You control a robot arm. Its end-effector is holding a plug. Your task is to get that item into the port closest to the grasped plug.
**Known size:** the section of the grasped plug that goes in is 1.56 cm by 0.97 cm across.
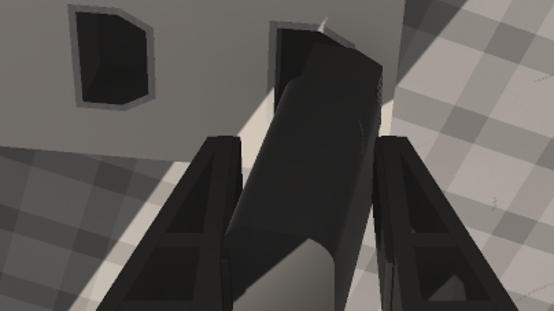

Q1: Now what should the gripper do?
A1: Tilt the plug's tail end 10 deg right and 6 deg to the near side, pivoting on its tip. Twist it 3 deg clockwise, as seen from its tail end. Move the plug 0.57 cm left. Then guide it straight in.
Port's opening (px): [309, 76]
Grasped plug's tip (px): [348, 89]
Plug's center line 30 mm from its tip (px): [293, 256]
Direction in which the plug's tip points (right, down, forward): [0.25, -0.54, 0.81]
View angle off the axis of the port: 35 deg
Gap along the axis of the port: 0.17 cm
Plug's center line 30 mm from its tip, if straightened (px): [339, 245]
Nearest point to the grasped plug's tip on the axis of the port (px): [308, 83]
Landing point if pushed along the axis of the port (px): [348, 82]
